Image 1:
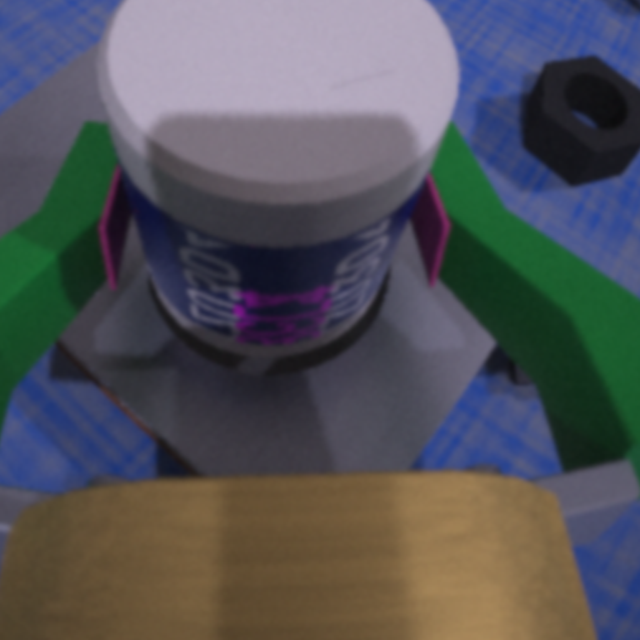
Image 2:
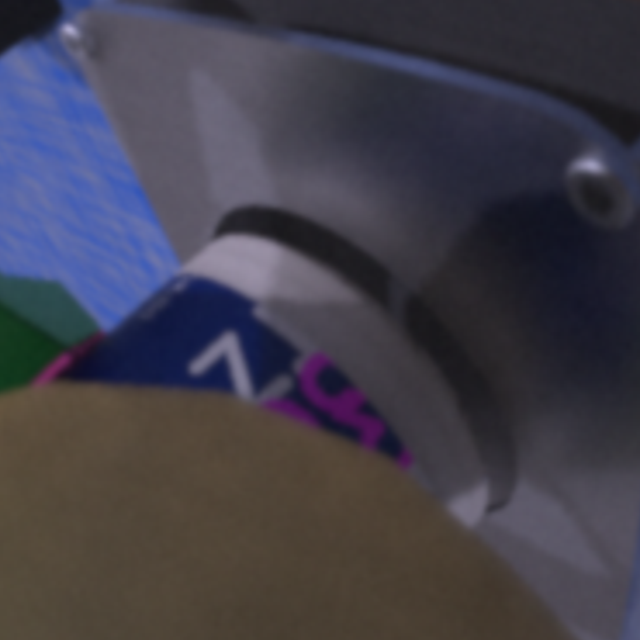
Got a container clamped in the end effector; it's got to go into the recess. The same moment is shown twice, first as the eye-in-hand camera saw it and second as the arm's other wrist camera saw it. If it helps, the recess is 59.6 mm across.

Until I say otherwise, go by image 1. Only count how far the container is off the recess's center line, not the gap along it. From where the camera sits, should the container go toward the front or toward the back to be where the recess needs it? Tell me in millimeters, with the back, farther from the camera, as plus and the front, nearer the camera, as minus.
-2 mm
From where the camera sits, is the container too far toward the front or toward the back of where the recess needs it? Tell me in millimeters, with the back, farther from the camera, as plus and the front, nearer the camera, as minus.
+2 mm
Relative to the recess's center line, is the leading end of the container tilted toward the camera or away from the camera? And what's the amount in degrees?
0°
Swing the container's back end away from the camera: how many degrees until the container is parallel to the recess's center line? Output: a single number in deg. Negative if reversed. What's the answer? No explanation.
0
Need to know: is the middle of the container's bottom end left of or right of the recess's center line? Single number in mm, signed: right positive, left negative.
-1
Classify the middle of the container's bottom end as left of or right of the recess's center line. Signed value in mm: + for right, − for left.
-1
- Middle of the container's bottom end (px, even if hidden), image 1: (266, 247)
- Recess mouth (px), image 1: (269, 257)
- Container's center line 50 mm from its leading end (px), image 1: (274, 120)
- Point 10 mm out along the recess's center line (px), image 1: (270, 238)
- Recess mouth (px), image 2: (355, 369)
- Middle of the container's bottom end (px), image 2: (346, 380)
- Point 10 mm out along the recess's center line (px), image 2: (309, 414)
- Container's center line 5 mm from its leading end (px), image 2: (323, 402)
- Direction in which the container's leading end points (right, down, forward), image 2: [0.71, -0.68, 0.18]
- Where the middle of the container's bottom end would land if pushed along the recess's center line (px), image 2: (352, 374)
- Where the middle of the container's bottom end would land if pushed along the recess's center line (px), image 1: (266, 250)
